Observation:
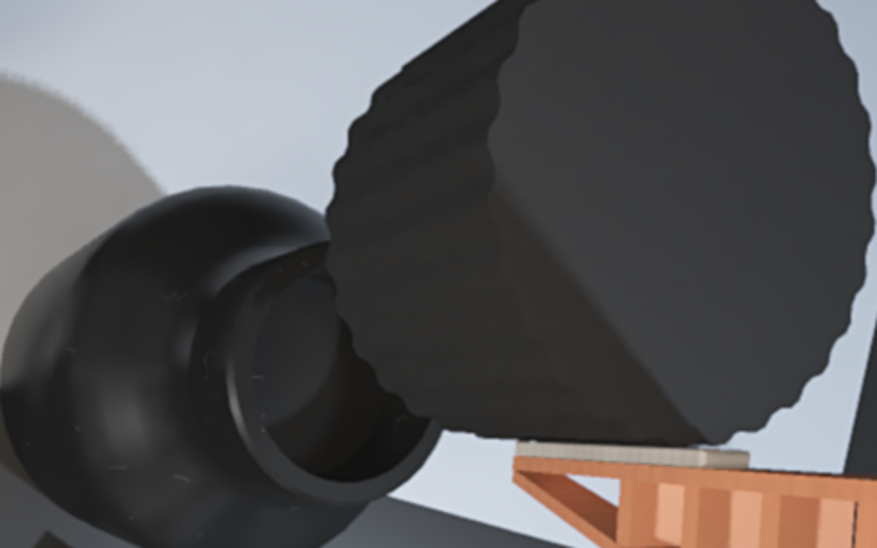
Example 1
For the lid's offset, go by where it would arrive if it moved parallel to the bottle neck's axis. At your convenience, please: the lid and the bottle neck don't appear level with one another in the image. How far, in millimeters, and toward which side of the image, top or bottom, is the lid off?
Toward the top, 14.8 mm

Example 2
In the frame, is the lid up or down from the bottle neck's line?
It's up from the line in the frame.

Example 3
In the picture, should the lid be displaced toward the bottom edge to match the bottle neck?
Yes

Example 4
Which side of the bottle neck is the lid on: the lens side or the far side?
the far side

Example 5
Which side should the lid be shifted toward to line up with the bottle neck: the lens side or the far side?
the lens side

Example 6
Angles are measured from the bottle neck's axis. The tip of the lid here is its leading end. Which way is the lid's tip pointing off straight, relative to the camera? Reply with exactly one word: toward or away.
away

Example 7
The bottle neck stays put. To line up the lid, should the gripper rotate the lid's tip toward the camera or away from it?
Rotate the tip 3.6° toward the camera.

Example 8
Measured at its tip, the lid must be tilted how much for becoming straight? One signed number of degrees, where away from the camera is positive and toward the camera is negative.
-3.6°
